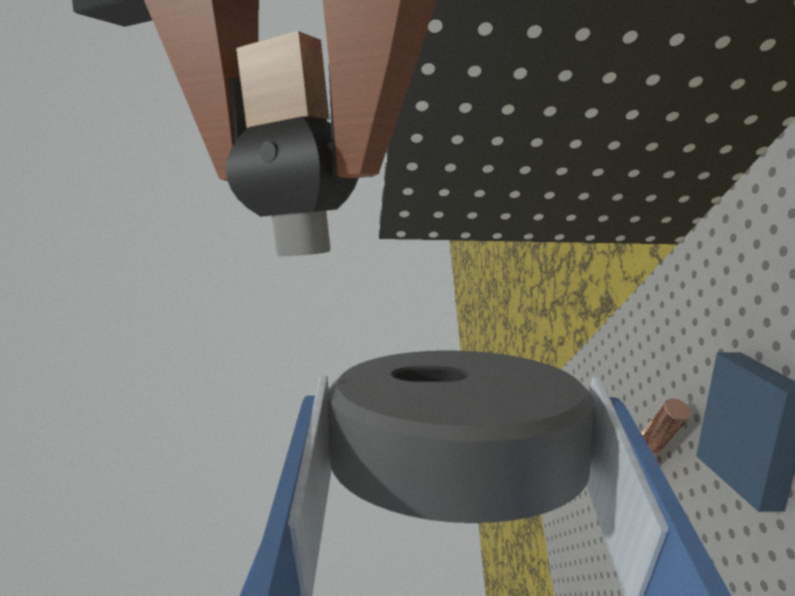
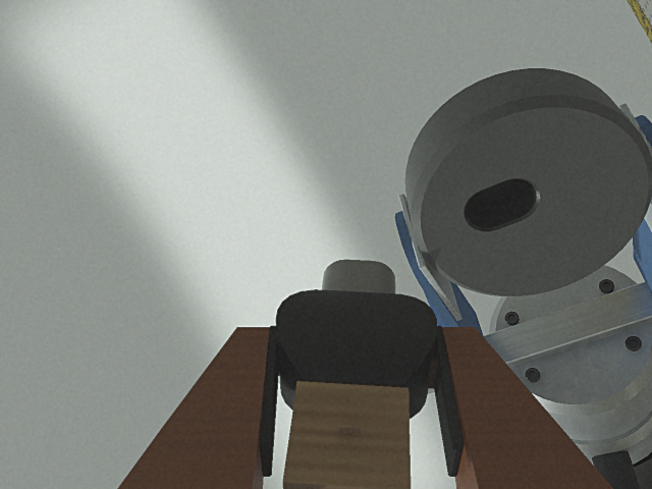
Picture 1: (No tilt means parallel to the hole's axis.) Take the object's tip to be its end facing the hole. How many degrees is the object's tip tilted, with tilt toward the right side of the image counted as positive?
5.2°
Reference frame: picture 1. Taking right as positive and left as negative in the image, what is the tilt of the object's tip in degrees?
5.2°
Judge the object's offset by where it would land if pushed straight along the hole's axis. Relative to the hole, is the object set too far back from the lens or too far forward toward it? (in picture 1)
Too far back from the lens, 16.5 mm.
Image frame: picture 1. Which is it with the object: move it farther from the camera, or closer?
Move it closer to the camera, 16.5 mm.
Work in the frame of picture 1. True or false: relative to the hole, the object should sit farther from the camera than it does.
False
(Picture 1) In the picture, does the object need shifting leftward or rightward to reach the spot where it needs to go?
It needs shifting rightward.
